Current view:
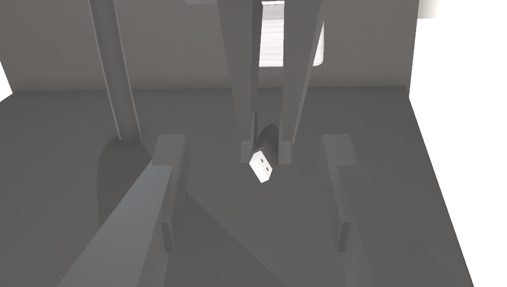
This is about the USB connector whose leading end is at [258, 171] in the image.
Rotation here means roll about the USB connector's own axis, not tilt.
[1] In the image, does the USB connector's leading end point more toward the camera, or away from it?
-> Toward
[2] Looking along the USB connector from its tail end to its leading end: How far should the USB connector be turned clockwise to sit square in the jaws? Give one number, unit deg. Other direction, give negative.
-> -28
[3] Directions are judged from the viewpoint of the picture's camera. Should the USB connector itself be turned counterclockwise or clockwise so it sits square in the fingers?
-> Clockwise
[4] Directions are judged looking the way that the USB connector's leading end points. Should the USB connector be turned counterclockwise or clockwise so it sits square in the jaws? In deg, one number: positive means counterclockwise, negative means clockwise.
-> +28
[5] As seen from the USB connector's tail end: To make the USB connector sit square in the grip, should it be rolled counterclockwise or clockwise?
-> Counterclockwise
